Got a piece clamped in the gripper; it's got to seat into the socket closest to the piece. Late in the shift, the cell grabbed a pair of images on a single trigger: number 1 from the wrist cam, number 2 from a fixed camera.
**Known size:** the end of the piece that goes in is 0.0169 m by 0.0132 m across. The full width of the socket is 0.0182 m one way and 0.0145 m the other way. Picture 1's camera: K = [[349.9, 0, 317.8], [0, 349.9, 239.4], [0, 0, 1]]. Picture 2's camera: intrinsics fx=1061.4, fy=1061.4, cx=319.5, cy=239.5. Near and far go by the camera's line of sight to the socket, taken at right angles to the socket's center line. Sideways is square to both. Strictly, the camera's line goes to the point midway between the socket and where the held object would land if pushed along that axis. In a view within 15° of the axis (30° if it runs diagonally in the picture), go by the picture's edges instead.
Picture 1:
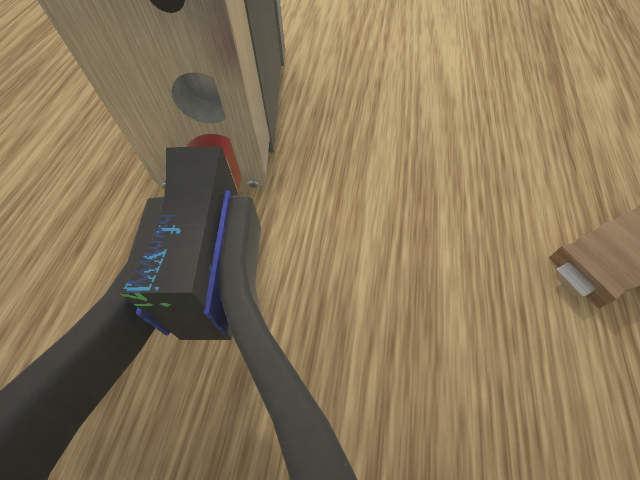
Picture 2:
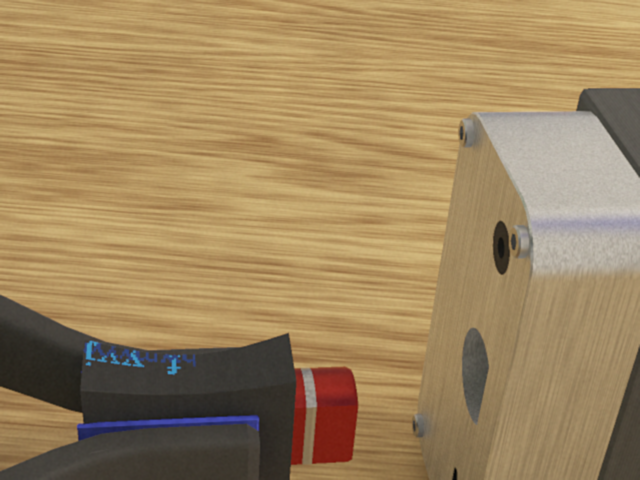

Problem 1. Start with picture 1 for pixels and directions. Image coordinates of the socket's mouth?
(202, 99)
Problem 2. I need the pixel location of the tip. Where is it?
(218, 156)
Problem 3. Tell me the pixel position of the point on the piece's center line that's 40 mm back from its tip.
(190, 295)
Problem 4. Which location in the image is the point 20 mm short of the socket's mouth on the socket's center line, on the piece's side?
(190, 146)
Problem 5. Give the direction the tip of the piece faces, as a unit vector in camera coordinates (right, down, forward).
[0.00, -0.85, 0.52]
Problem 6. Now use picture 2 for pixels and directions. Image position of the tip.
(351, 414)
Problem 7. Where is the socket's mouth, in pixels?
(475, 376)
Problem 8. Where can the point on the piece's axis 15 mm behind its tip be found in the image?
(266, 418)
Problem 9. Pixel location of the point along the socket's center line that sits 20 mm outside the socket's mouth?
(369, 381)
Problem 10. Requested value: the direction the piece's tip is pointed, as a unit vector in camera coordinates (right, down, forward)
[0.99, -0.02, 0.14]
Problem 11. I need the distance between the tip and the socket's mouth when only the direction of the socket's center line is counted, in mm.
24.8 mm
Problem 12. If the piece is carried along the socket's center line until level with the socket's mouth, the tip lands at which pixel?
(487, 407)
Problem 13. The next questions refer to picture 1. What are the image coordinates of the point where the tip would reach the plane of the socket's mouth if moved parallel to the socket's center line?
(230, 98)
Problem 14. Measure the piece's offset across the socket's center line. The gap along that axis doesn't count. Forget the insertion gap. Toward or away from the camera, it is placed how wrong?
Too much toward the camera
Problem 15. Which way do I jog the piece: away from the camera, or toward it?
away
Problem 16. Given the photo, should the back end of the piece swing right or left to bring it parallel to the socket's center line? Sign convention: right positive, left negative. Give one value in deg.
0.3
